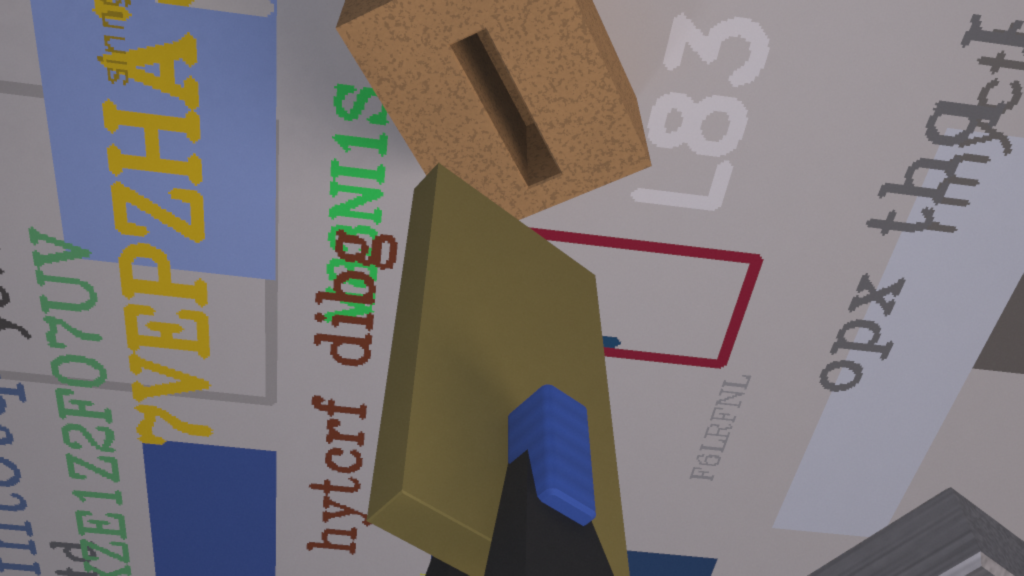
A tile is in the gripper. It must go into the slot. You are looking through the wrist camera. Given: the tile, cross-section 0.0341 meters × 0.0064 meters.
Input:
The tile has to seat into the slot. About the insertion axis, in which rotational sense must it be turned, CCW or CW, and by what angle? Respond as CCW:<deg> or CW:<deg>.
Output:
CW:24

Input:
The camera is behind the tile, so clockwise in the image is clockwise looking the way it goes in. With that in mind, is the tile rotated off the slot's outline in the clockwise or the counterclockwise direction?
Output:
It's rotated off in the counterclockwise direction.

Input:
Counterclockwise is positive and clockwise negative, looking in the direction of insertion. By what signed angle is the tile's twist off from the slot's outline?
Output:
+24°
